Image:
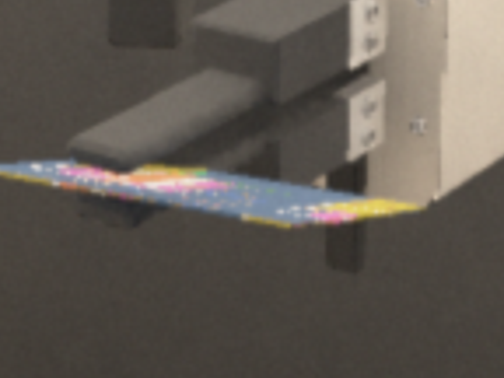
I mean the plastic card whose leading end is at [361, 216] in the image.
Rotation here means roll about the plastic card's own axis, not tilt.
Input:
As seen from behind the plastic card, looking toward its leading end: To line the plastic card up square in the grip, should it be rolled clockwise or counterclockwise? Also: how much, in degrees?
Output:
Clockwise, 17°
